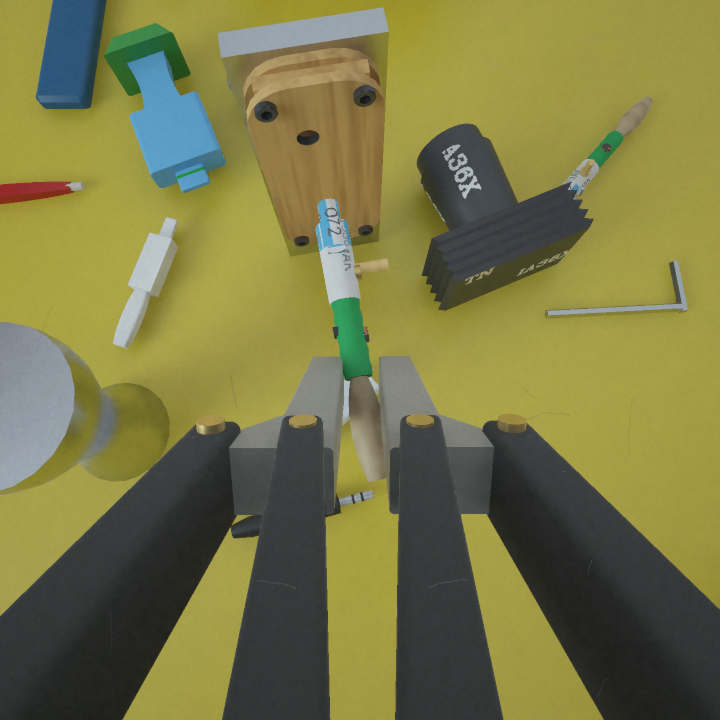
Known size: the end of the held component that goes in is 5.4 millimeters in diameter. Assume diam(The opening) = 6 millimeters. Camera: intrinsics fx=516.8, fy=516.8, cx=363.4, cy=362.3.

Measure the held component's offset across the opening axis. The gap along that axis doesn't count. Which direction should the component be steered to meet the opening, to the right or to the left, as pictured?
It should be steered to the left.

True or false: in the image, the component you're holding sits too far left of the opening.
False

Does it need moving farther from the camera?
No.

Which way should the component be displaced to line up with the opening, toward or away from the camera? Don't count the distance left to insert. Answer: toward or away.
toward

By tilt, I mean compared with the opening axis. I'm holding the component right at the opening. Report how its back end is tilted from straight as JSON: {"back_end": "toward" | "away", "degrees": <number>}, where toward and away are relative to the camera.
{"back_end": "away", "degrees": 3}

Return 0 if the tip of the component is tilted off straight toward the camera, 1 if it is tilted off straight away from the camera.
0
